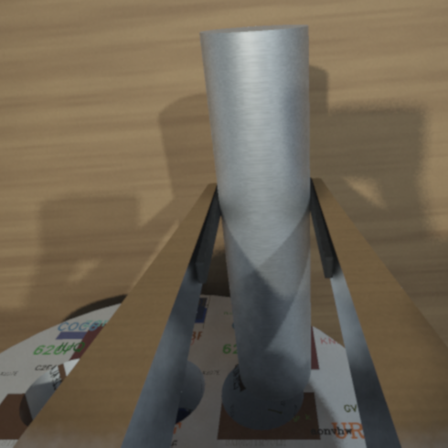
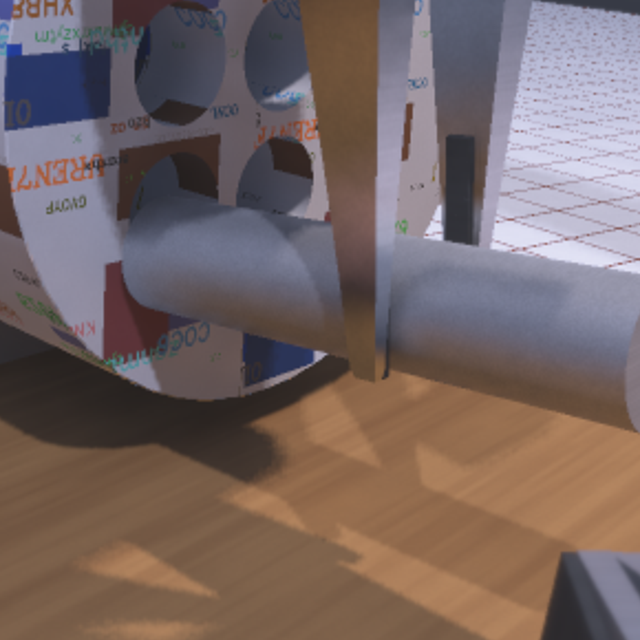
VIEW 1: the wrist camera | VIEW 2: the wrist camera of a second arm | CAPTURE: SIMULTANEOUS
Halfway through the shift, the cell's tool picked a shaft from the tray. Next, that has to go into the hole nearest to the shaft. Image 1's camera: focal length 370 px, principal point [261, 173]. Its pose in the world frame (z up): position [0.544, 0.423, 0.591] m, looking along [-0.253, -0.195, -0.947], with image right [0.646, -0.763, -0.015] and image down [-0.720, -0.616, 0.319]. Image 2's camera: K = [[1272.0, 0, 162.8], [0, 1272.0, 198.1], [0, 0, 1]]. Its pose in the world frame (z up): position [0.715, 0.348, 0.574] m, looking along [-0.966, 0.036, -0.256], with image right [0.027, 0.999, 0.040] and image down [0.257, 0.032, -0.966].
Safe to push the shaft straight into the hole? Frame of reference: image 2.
Not yet. Swing the shaft's tail end 6° down in the image, pivoting on its leading end. Move the shaft 8.3 mm up in the image and 0.8 mm away from the camera. Then guide it straight in.
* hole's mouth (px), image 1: [262, 390]
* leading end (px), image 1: [275, 367]
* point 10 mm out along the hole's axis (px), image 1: [261, 364]
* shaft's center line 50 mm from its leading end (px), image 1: [266, 235]
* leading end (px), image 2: [163, 252]
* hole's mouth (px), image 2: [175, 212]
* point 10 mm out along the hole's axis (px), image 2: [210, 224]
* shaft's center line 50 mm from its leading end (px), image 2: [368, 295]
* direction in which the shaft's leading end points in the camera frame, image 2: [-0.71, -0.12, 0.70]
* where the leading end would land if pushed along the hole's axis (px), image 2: [159, 250]
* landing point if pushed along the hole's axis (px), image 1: [275, 370]

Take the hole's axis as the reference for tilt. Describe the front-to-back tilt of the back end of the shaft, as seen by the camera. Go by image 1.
Leaning toward the camera
